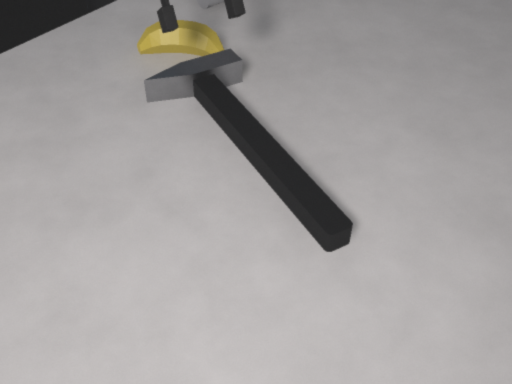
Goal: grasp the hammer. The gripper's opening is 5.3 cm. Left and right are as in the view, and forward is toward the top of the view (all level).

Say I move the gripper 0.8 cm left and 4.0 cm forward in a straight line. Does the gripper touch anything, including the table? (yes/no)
no
